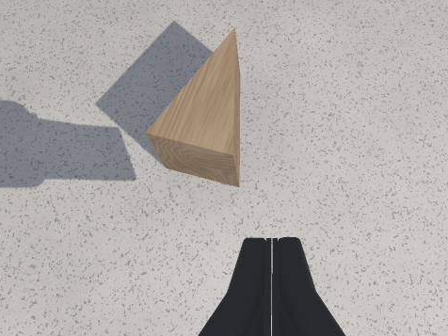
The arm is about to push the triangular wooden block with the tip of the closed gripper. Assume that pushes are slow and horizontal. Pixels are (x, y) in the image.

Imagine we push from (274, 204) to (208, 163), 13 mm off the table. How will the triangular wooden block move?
It slides, and turns clockwise by about 35° (seen from above).
